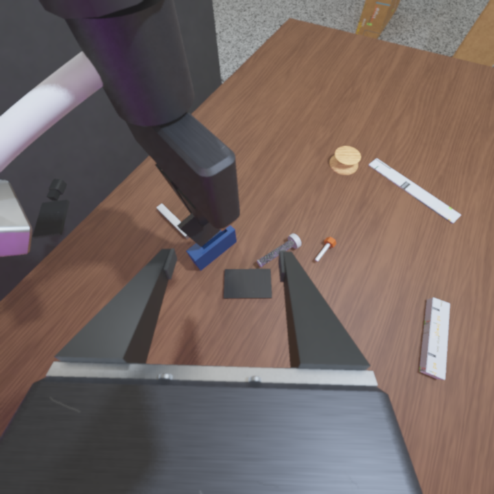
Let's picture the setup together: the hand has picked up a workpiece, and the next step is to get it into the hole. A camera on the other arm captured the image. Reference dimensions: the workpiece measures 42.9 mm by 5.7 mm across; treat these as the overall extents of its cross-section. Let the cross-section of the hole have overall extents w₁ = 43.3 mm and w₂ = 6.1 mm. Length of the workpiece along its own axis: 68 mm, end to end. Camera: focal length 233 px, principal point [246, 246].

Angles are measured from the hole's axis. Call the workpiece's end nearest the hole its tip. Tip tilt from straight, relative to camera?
6° away from the camera.

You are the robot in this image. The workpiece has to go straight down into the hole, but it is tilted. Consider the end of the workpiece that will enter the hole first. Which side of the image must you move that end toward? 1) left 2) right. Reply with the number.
1

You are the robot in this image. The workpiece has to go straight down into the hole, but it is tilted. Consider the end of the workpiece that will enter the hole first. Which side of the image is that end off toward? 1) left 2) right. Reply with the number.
2

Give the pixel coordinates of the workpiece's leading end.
[212, 235]

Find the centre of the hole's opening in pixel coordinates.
[214, 238]

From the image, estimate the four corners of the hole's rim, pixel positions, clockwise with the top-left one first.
[201, 246], [225, 228], [227, 230], [203, 249]

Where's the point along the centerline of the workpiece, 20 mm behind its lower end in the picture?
[207, 230]

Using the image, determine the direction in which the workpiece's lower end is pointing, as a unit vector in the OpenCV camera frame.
[0.15, 0.28, 0.95]

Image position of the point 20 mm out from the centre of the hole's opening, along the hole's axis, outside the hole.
[212, 231]

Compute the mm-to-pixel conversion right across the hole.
0.7

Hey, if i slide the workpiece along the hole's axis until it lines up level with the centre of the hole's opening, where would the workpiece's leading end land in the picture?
[213, 239]

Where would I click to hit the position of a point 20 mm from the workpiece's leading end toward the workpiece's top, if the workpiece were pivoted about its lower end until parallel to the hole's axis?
[209, 227]

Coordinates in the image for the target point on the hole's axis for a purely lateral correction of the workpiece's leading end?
[213, 234]
